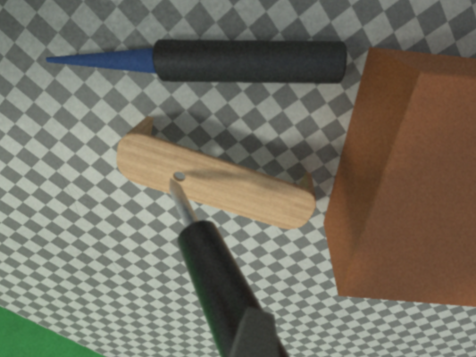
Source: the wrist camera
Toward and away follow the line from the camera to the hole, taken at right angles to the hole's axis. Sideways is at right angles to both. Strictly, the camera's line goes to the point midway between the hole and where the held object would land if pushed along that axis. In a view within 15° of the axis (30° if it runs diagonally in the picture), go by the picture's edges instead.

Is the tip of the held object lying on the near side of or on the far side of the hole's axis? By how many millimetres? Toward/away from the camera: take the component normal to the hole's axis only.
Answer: 0.5 mm to the near side
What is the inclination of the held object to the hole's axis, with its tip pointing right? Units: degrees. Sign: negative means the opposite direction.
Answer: -28.7
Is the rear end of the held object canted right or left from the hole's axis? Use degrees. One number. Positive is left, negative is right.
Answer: -28.7
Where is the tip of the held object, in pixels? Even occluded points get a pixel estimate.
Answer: [170, 178]
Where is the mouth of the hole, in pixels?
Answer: [179, 176]
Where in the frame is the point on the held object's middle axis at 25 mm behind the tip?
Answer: [188, 215]
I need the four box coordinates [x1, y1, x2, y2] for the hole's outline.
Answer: [173, 171, 185, 181]
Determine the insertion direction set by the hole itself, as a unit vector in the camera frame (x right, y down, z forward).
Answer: [0.02, -0.51, 0.86]
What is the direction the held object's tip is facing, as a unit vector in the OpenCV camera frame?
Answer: [-0.51, -0.50, 0.70]
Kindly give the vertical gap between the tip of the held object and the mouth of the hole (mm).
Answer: 4.4
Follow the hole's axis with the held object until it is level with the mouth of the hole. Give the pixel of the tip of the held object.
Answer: [174, 173]
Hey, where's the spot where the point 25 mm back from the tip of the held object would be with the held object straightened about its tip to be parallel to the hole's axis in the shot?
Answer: [145, 218]
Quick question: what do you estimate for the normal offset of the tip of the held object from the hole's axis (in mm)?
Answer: 2.7
